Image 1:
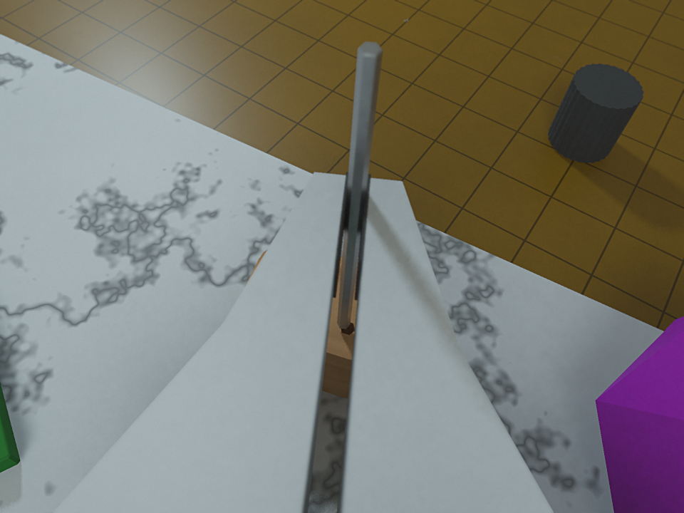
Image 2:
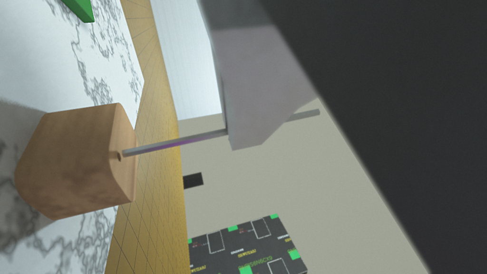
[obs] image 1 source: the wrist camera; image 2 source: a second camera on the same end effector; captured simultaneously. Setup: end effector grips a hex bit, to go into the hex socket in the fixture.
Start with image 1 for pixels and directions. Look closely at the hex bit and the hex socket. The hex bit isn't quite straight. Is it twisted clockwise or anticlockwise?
anticlockwise
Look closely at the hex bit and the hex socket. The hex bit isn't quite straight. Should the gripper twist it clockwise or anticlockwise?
clockwise
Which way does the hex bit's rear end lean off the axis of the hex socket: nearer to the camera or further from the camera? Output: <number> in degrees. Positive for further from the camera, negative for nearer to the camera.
-2
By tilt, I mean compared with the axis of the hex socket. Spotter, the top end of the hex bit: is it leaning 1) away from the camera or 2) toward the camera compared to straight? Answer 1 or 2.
2
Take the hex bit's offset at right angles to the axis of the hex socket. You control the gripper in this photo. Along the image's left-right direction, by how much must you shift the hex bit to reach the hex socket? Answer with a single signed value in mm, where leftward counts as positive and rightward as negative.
-1 mm
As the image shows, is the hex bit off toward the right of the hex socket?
No
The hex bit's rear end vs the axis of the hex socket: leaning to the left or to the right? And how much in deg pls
0°
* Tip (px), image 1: (343, 323)
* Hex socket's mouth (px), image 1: (347, 328)
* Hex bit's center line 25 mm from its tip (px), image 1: (348, 274)
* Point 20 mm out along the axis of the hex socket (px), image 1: (352, 288)
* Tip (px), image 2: (123, 153)
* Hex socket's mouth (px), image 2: (119, 156)
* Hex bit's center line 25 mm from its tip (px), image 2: (188, 139)
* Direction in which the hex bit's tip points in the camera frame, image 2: [-0.96, 0.21, -0.20]
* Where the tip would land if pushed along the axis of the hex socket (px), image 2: (119, 154)
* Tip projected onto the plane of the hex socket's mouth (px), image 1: (343, 326)
